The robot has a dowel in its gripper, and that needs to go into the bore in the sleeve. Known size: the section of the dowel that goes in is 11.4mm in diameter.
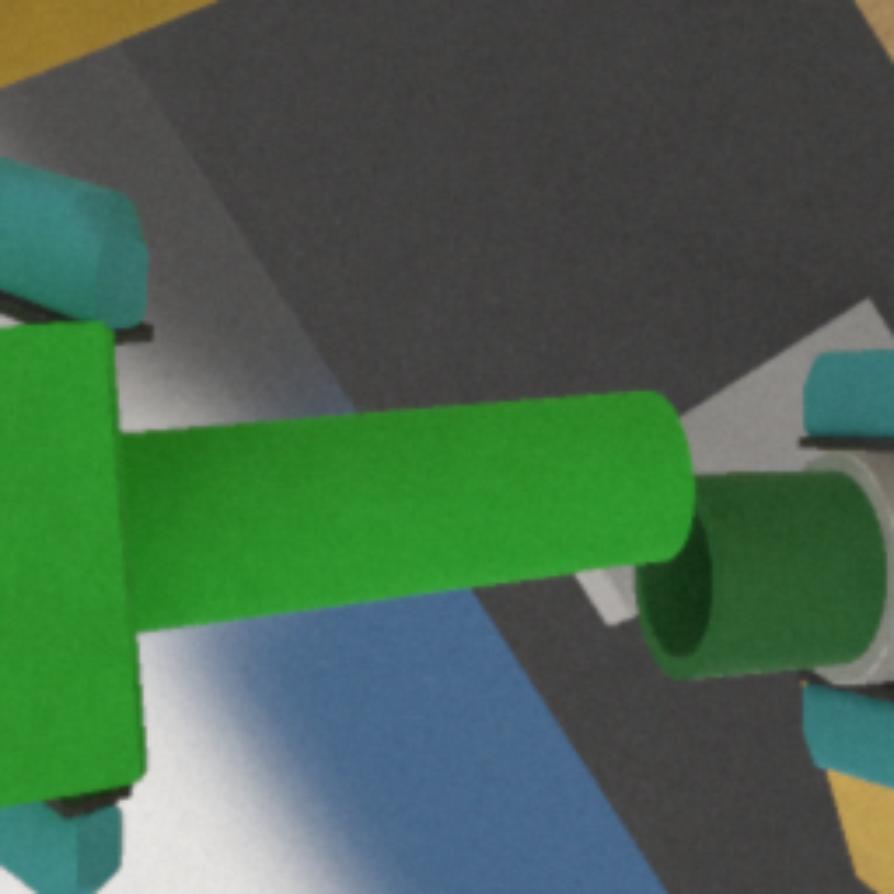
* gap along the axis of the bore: 4.8 mm
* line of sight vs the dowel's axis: 64.0°
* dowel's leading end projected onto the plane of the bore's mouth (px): (717, 474)
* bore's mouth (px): (675, 576)
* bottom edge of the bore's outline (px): (678, 658)
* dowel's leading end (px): (654, 475)

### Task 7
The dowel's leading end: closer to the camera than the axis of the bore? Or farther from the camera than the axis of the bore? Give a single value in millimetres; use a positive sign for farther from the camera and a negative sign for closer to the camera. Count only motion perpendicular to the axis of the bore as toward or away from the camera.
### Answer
-7.2

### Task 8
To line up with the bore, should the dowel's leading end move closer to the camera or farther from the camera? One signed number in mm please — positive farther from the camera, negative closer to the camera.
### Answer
7.2
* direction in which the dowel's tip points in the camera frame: [0.86, -0.08, 0.51]

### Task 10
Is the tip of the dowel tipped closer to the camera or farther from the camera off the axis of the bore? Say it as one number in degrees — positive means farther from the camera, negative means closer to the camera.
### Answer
0.9
